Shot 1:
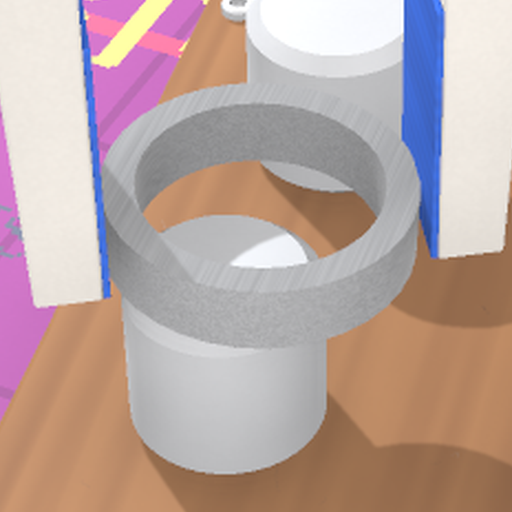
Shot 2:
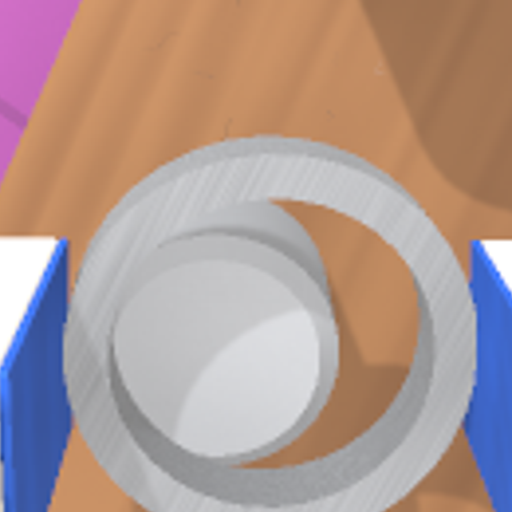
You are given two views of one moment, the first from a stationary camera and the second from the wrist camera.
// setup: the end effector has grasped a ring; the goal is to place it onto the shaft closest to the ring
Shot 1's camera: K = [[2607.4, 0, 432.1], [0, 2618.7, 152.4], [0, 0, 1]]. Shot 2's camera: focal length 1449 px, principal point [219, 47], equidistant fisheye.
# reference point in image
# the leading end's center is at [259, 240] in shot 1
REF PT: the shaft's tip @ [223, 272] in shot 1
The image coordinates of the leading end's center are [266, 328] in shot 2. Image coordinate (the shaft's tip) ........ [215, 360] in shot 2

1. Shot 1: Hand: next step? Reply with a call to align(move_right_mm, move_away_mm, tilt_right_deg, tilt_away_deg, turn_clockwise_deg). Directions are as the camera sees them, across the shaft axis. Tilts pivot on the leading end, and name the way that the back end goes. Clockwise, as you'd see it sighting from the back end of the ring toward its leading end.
align(-4.5, -4.3, -2, -1, 0)
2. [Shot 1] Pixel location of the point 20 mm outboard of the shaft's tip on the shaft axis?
[217, 144]
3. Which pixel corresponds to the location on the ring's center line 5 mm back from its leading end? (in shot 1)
[260, 209]
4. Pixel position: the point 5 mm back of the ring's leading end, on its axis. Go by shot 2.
[269, 344]
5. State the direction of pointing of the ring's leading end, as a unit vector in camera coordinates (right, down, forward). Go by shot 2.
[-0.03, -0.12, 0.99]
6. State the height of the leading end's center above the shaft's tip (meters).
0.001 m
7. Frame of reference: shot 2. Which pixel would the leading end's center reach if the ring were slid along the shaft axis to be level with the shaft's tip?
[266, 324]
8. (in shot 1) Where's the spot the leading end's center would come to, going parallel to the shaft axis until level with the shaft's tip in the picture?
[259, 246]
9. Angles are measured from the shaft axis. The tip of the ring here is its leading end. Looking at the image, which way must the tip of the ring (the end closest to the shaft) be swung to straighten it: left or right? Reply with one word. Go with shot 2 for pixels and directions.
right
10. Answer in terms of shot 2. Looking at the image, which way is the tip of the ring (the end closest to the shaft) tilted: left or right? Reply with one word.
left
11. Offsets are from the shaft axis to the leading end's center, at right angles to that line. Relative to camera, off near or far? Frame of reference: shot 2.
Near
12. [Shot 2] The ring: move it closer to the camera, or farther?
Farther
